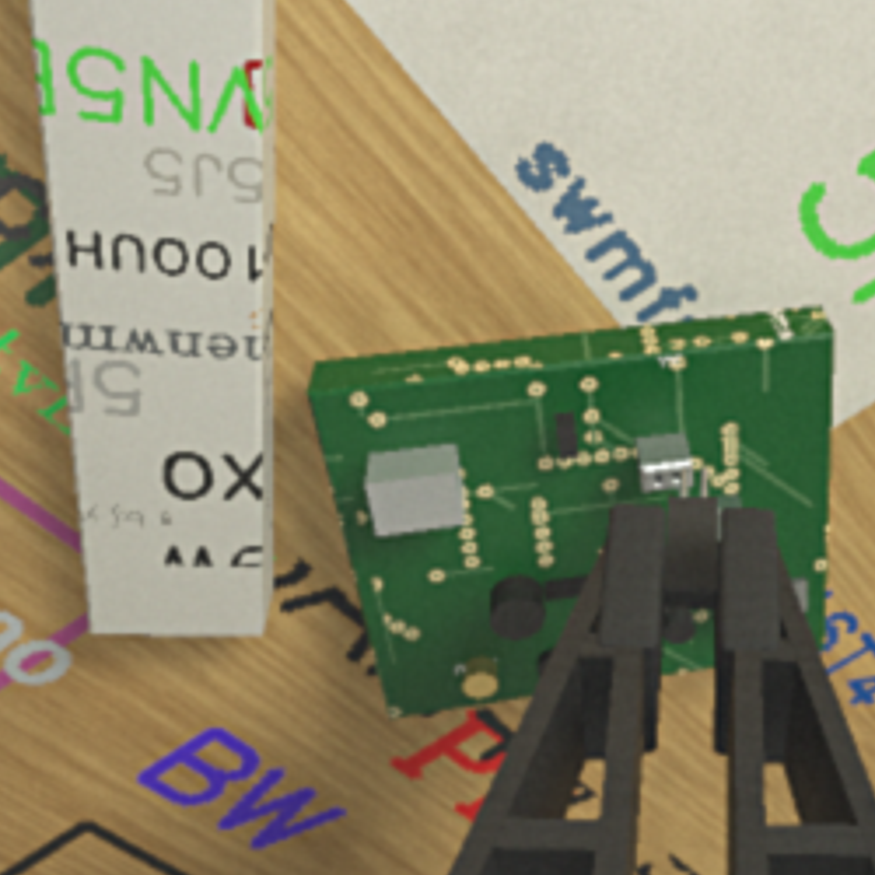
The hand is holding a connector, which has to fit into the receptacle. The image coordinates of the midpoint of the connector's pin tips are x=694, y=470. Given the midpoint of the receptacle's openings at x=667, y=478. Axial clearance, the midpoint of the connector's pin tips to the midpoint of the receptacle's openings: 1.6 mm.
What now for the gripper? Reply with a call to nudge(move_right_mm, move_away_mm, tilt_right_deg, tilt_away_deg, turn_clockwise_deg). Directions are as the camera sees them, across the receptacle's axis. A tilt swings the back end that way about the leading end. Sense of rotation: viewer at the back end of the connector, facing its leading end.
nudge(-3.5, 1.4, 12, -7, -3)
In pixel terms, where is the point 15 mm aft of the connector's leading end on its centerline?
x=691, y=563
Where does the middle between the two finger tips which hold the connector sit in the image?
x=691, y=563
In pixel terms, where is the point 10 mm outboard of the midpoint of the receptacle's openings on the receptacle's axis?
x=679, y=527
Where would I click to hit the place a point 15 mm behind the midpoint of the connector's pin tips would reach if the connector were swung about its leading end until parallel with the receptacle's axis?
x=714, y=547
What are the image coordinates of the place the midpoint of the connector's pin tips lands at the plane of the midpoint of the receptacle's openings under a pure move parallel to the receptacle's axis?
x=692, y=463
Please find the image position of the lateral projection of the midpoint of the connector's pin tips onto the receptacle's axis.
x=669, y=485
